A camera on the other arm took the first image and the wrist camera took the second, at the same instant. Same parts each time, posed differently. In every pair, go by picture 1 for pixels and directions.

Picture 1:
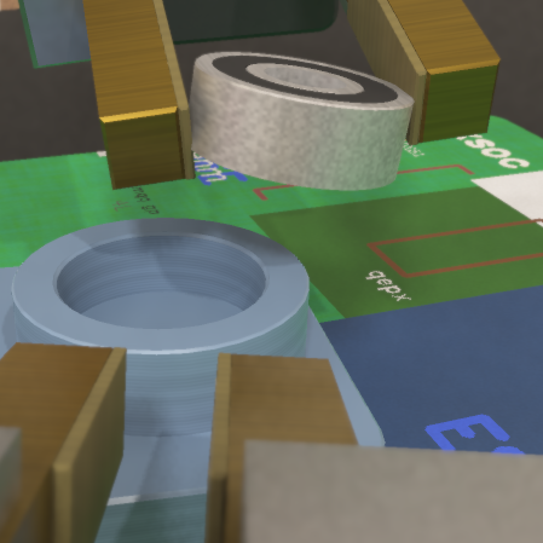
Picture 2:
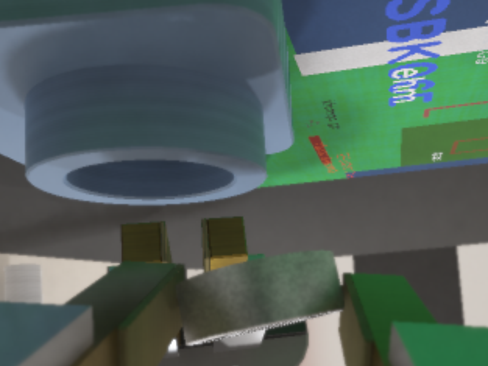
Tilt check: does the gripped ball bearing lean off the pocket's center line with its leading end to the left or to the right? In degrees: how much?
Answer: 8.3° left
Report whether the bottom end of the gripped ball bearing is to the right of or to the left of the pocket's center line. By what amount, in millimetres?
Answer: 19.7 mm right
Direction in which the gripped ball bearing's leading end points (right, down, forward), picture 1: [-0.16, 0.90, 0.41]

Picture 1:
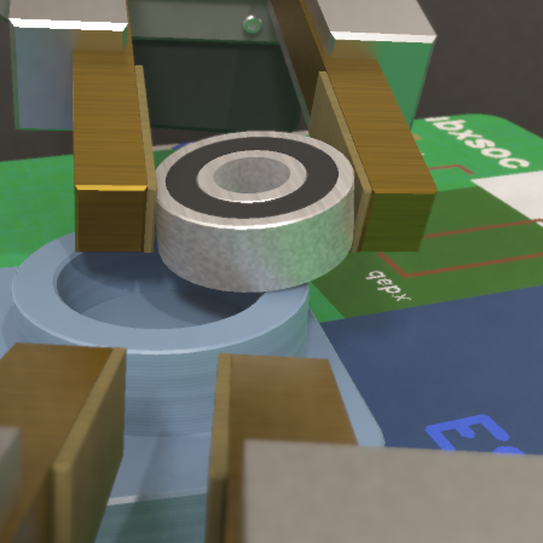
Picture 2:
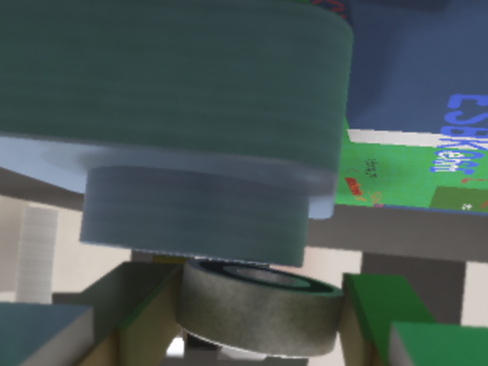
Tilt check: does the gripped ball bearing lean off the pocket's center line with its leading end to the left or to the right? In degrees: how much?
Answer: 4.5° right
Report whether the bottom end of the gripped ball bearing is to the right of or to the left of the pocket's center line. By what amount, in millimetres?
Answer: 15.1 mm right
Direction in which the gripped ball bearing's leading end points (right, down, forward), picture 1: [0.06, 0.81, 0.59]
